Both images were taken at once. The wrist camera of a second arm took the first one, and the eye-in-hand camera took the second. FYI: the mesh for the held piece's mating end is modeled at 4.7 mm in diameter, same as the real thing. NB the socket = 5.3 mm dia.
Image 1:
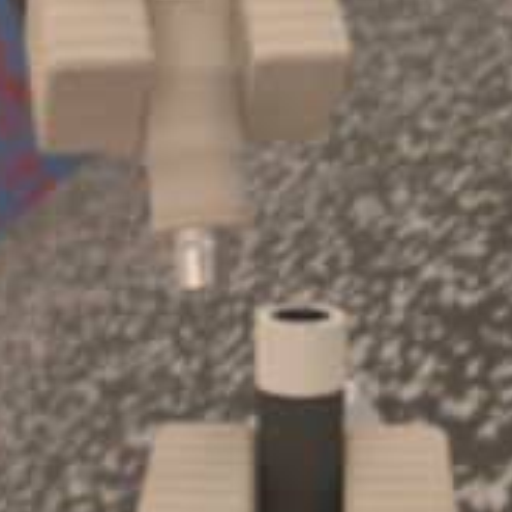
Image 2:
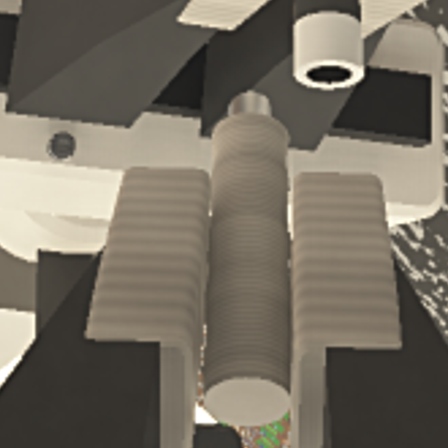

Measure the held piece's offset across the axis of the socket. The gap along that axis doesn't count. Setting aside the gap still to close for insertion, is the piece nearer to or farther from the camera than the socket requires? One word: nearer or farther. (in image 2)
farther
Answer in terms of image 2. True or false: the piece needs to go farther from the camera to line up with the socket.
False
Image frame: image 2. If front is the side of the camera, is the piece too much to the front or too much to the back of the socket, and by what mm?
Too much to the back, 1 mm.
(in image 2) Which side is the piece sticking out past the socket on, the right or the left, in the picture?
left
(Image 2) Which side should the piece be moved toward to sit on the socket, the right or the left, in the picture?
right
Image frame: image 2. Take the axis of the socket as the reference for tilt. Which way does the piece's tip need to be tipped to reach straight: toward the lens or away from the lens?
Toward the lens, by 21°.
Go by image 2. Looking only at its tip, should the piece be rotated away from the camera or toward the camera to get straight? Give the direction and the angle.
Toward the camera, 21°
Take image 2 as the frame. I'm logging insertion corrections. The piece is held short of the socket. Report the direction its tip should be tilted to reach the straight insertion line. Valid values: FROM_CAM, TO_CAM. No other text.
TO_CAM
